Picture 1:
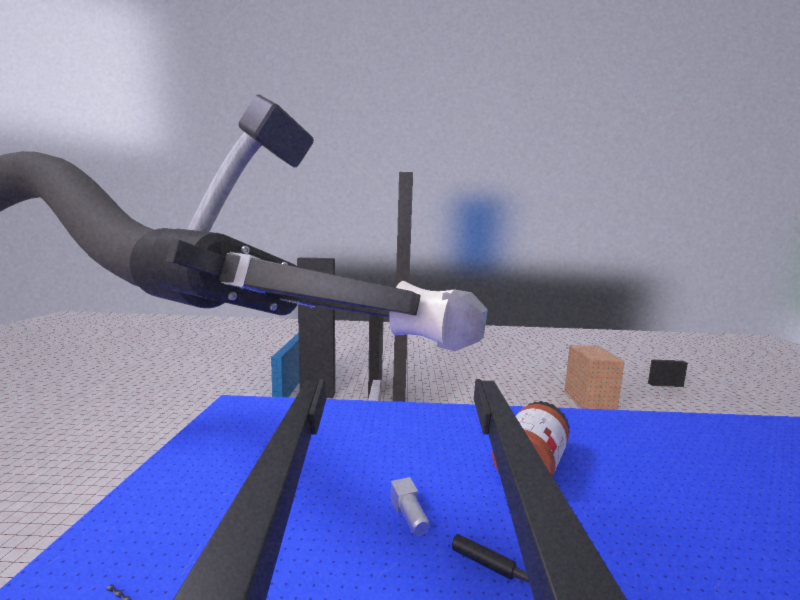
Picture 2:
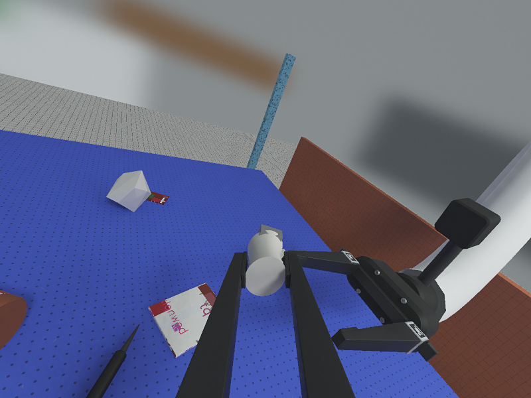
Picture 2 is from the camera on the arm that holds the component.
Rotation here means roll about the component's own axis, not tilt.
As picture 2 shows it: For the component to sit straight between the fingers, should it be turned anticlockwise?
yes
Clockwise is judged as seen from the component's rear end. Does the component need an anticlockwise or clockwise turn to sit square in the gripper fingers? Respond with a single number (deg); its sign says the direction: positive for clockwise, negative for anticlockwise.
-20.0
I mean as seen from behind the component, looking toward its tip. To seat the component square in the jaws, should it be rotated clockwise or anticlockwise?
anticlockwise
